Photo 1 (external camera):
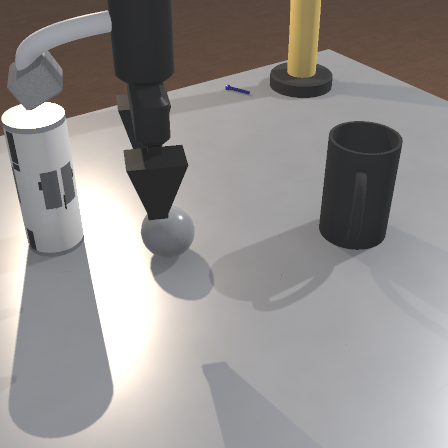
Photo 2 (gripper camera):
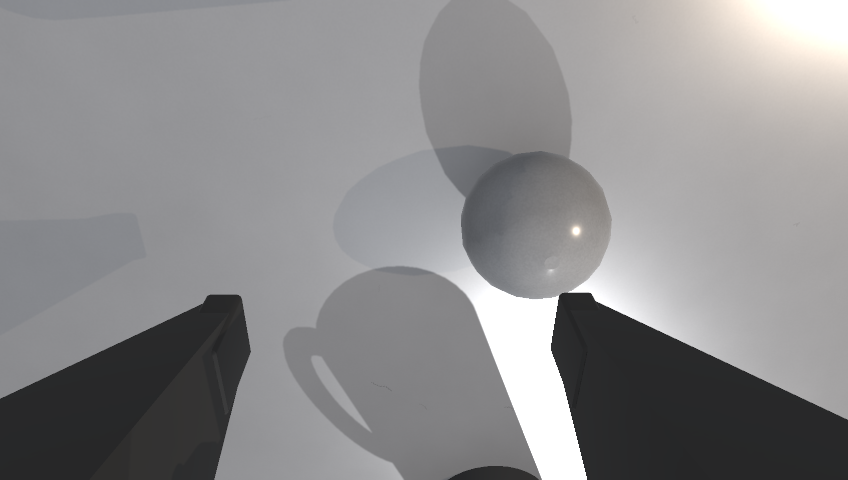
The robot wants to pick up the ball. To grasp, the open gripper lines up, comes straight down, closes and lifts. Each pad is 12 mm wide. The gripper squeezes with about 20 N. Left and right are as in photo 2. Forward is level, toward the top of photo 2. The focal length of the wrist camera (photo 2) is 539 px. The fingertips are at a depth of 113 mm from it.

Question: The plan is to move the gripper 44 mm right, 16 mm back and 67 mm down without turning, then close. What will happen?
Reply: It's held firmly, and lifts cleanly.
